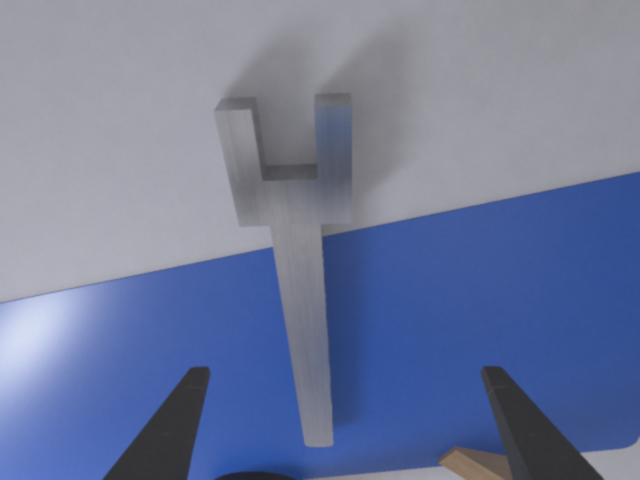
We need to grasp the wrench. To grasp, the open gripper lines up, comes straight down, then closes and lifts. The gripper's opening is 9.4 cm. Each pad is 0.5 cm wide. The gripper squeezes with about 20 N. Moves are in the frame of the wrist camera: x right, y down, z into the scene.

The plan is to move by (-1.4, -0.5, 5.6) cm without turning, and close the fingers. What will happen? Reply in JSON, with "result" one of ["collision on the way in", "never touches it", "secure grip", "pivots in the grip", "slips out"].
{"result": "secure grip"}

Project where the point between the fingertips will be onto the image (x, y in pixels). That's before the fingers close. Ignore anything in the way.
(309, 320)

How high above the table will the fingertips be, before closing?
0.7 cm
